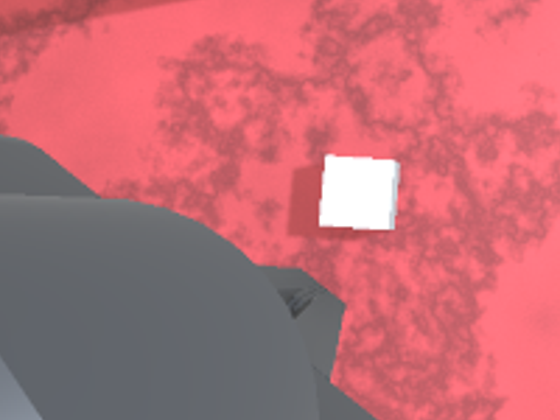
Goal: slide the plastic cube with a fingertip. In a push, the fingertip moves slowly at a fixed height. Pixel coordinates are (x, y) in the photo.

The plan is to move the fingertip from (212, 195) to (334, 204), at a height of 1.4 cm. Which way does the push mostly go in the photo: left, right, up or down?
right

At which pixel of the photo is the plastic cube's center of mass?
(361, 193)

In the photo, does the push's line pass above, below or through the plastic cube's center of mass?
Below it

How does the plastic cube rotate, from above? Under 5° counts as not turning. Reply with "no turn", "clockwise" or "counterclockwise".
counterclockwise
